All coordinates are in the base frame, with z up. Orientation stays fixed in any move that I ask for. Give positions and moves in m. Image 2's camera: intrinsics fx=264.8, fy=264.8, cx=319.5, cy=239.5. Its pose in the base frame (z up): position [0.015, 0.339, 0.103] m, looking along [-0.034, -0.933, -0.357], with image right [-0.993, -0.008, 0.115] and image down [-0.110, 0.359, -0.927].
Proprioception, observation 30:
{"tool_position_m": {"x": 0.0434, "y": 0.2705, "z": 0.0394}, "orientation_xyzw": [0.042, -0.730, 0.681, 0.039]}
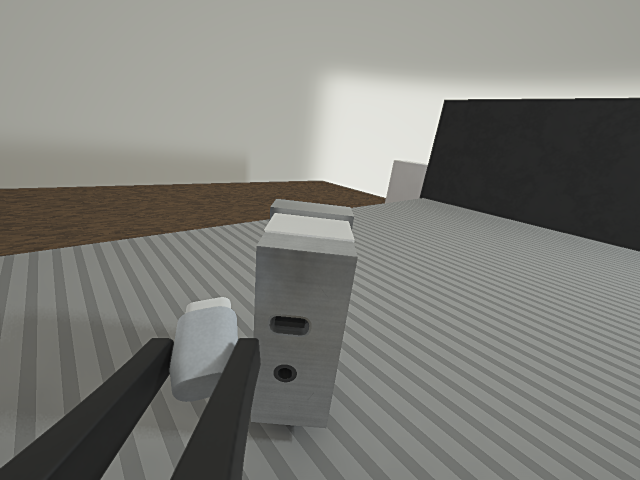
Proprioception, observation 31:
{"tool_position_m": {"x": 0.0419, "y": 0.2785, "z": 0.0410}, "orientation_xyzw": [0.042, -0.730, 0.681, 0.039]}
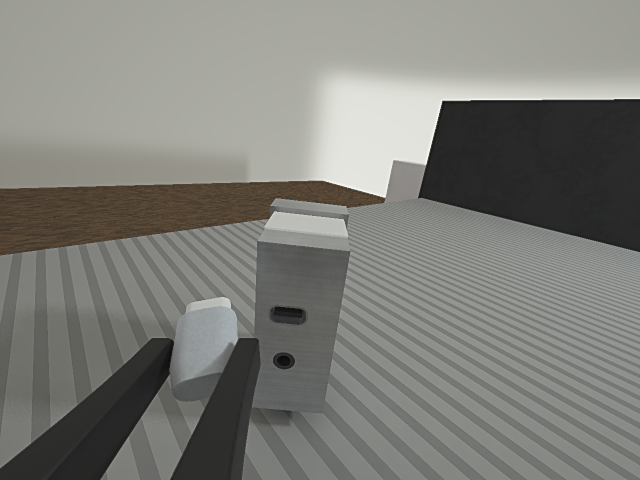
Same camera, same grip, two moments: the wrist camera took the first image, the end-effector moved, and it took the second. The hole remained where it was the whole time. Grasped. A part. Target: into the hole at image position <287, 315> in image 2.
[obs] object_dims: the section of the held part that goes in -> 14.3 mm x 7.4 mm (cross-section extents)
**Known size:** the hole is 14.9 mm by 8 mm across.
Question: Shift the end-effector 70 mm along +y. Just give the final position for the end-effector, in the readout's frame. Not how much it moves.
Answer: {"x": 0.0419, "y": 0.3485, "z": 0.0410}
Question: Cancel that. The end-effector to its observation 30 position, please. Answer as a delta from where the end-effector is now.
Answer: {"x": 0.0015, "y": -0.0080, "z": -0.0016}
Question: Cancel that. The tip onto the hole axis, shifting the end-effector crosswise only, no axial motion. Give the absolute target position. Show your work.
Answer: Now at {"x": 0.0419, "y": 0.2785, "z": 0.0410}
Move by {"x": -0.0270, "y": 0.0000, "z": -0.0095}
x: 0.0419 - 0.0270 = 0.0149
y: 0.2785 + 0.0000 = 0.2785
z: 0.0410 - 0.0095 = 0.0315
Answer: {"x": 0.0149, "y": 0.2785, "z": 0.0315}
